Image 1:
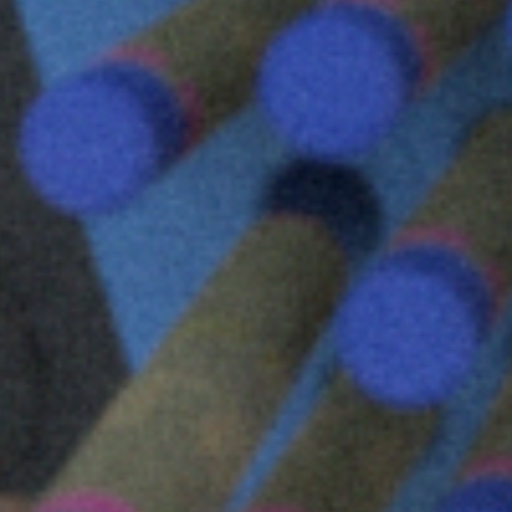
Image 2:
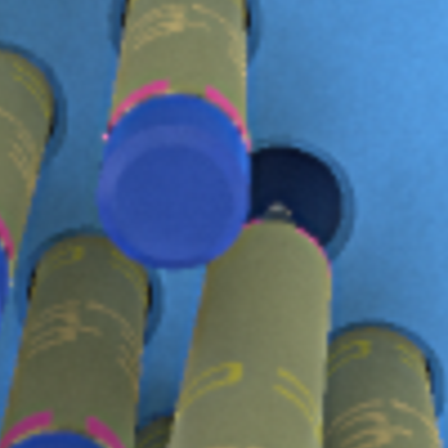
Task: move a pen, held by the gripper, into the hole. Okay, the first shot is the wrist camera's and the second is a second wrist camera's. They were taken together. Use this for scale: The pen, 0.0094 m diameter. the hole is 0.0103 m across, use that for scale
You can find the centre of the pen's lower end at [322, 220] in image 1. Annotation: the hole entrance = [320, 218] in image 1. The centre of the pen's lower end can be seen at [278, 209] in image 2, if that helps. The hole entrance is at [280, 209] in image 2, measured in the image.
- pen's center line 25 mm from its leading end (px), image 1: [269, 301]
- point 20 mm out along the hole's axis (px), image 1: [263, 283]
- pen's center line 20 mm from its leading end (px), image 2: [266, 294]
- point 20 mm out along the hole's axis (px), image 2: [285, 290]
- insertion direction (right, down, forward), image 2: [0.01, -0.25, 0.97]
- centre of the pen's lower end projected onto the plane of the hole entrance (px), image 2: [278, 209]
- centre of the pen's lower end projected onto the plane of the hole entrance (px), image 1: [322, 220]
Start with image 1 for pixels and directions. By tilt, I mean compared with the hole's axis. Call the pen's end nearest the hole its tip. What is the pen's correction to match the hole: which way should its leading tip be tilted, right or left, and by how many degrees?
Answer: Right, 3.6 degrees
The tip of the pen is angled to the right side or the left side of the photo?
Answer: It is angled to the left side.
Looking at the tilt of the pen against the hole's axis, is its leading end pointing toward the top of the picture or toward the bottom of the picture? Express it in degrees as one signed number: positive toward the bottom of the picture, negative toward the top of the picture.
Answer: 0.3
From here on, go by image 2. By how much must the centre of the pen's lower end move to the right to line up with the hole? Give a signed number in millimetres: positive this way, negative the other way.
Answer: 0.2
